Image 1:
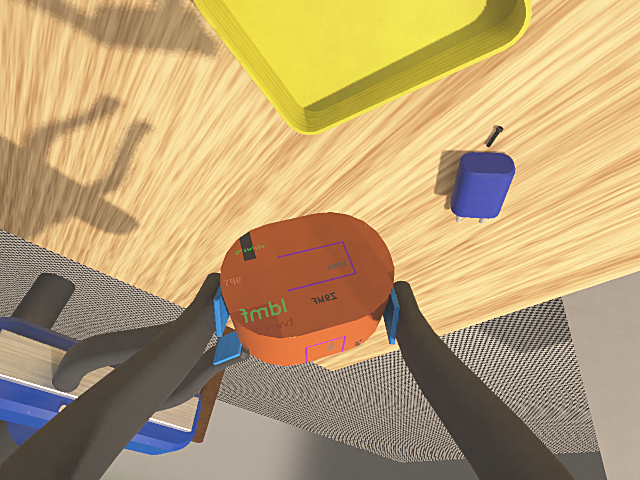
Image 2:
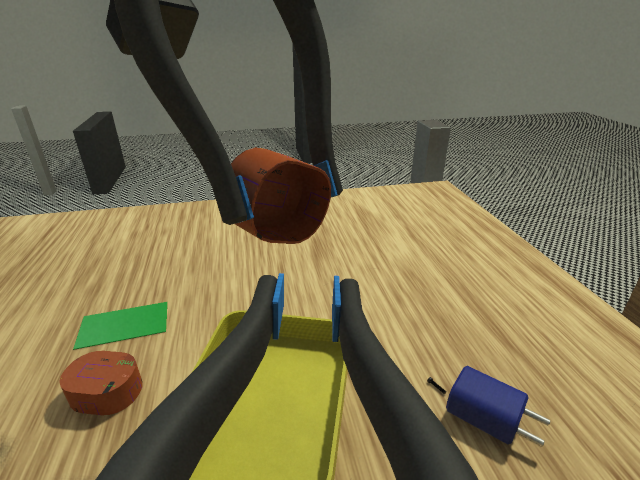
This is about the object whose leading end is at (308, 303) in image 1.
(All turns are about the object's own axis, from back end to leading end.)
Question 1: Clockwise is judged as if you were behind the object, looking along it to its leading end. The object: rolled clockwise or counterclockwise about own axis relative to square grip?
Counterclockwise
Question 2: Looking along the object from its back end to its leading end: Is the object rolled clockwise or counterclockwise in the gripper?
Counterclockwise
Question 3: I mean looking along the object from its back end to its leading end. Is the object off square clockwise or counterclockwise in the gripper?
Counterclockwise
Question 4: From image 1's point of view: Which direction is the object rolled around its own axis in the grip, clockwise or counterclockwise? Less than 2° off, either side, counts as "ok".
Counterclockwise
